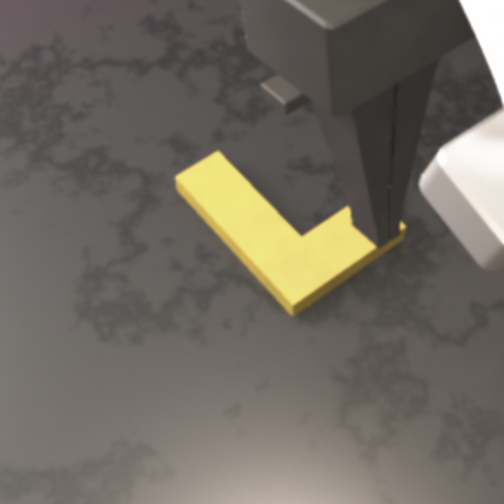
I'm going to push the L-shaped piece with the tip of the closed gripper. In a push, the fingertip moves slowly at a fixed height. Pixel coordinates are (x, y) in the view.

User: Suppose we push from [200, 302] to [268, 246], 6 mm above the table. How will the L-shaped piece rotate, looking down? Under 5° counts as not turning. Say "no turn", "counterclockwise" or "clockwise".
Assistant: no turn
